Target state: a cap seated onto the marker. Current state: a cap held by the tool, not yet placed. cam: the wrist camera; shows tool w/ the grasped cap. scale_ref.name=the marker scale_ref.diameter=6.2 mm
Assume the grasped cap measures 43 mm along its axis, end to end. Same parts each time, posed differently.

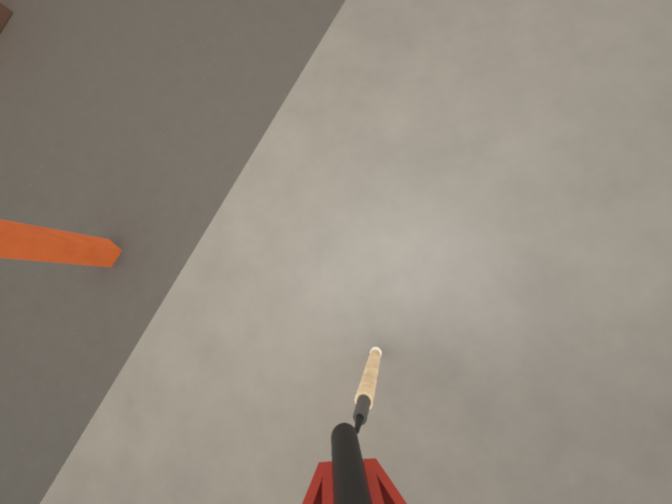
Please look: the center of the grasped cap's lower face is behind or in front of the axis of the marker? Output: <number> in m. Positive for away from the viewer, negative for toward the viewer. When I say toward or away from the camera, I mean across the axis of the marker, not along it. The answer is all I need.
+0.0018
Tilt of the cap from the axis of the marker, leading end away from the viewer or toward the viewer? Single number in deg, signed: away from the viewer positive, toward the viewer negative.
+5.8
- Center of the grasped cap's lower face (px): (344, 436)
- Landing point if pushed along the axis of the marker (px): (345, 431)

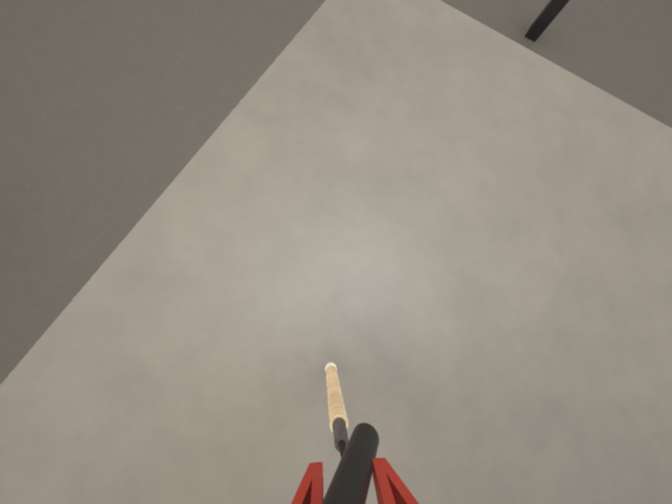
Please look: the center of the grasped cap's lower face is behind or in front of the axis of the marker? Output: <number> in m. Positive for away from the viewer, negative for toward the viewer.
-0.0062
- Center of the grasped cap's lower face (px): (365, 437)
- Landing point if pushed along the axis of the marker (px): (364, 433)

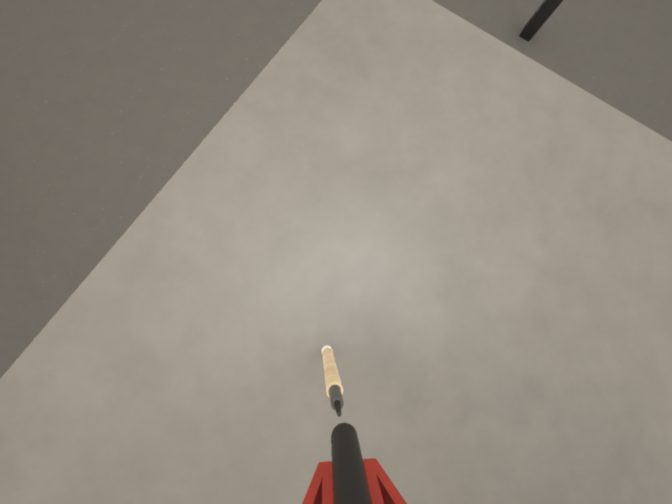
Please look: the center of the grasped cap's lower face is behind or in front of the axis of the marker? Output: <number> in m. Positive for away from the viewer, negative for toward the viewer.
+0.0020
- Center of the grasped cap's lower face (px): (344, 436)
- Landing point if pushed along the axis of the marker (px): (340, 419)

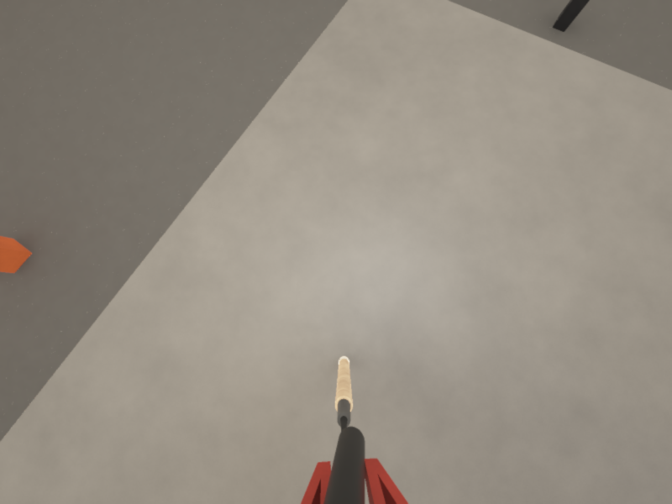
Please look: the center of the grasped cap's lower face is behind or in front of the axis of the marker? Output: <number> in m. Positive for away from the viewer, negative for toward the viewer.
+0.0002
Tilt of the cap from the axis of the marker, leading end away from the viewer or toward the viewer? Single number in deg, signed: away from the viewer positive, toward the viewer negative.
+4.1
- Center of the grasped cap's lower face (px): (351, 441)
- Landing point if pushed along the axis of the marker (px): (351, 432)

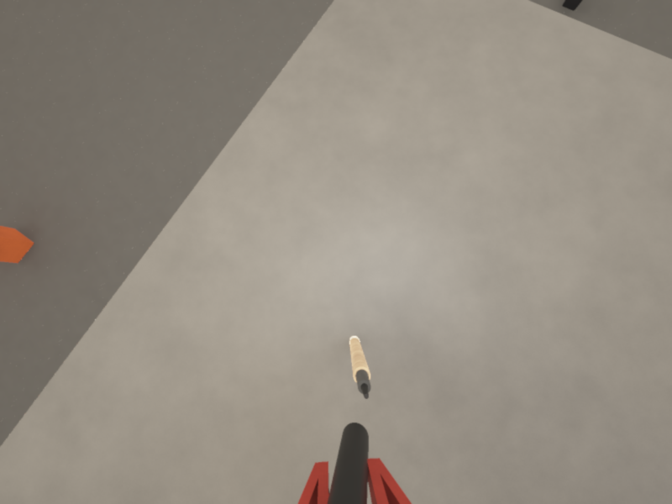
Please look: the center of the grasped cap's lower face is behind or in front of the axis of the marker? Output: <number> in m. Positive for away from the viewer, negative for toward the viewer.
+0.0097
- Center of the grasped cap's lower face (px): (355, 436)
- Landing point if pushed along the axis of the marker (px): (354, 425)

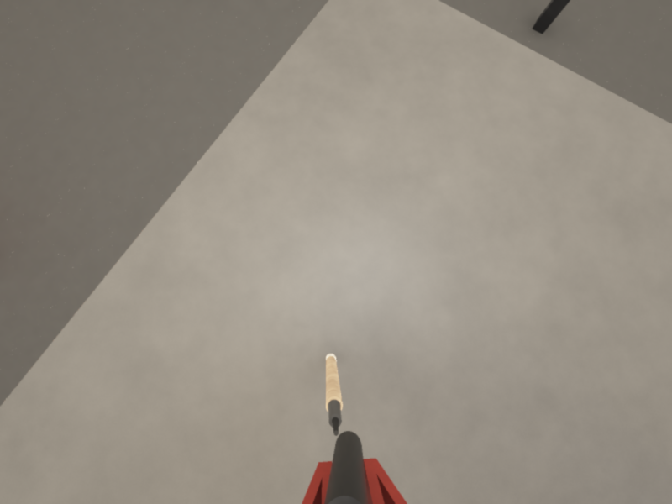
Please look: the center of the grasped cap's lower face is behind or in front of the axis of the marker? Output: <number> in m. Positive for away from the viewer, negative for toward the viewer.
-0.0012
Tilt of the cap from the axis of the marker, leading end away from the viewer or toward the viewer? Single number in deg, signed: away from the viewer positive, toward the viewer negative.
+13.6
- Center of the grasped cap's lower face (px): (348, 446)
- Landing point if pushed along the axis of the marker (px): (345, 428)

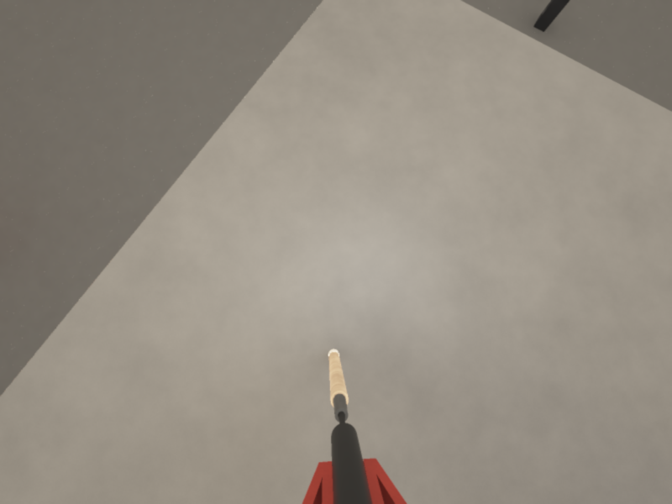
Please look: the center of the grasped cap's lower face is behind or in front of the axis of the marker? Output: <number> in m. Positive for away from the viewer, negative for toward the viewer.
0.0000
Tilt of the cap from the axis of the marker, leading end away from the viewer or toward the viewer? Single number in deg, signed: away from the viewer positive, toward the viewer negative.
0.0
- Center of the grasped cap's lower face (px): (344, 436)
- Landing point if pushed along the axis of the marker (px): (343, 427)

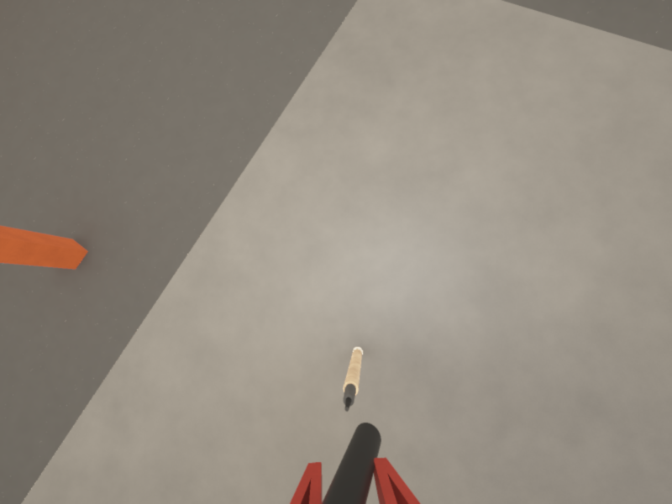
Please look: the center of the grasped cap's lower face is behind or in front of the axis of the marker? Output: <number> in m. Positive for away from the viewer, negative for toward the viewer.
-0.0047
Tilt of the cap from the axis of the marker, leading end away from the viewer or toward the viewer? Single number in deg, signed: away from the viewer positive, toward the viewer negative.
-1.8
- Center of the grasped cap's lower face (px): (367, 436)
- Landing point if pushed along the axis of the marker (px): (368, 402)
